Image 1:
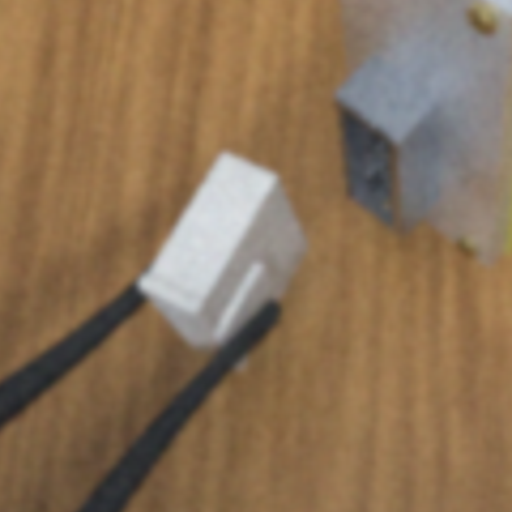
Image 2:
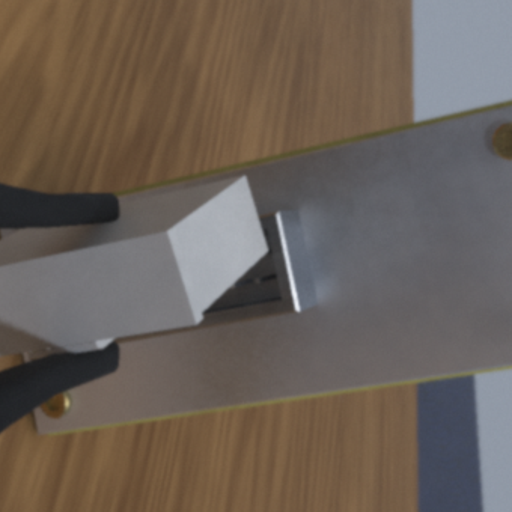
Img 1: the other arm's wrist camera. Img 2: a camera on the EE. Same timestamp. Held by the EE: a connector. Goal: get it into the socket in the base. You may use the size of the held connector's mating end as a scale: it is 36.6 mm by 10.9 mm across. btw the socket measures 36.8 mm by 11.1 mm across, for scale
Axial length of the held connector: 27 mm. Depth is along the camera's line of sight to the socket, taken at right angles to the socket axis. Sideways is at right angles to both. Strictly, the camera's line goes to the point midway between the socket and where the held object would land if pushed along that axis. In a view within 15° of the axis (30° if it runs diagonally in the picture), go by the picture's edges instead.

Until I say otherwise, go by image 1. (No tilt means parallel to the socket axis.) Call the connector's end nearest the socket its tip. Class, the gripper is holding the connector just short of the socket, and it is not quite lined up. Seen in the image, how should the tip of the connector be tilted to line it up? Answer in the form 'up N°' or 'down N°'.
down 15°
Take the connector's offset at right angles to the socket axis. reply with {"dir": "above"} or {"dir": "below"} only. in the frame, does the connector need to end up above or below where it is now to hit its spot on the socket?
{"dir": "below"}
